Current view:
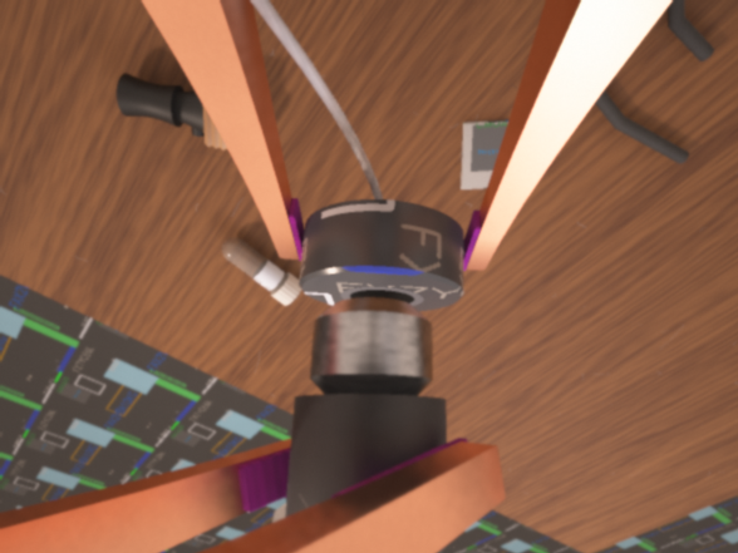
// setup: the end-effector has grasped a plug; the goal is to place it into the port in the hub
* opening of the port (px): (382, 298)
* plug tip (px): (374, 308)
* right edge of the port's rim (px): (414, 300)
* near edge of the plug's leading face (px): (374, 297)
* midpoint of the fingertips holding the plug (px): (407, 451)
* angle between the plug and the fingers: 74.6°
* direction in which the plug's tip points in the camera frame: [0.01, -0.96, 0.28]
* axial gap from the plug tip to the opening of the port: 16.1 mm
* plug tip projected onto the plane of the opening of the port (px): (379, 215)
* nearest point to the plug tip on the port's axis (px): (379, 352)
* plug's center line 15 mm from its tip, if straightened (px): (368, 405)
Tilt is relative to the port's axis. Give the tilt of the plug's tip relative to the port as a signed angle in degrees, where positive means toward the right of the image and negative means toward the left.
-1.6°
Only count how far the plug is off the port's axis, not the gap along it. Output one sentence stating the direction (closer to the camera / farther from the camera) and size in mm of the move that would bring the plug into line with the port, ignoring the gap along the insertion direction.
Move it 56.6 mm farther from the camera.
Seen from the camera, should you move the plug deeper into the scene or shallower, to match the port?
Deeper
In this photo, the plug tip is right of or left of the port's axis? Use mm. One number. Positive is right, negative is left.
-1.6
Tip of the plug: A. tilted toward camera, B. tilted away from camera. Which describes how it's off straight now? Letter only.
B
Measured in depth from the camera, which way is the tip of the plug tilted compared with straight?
Away from the camera
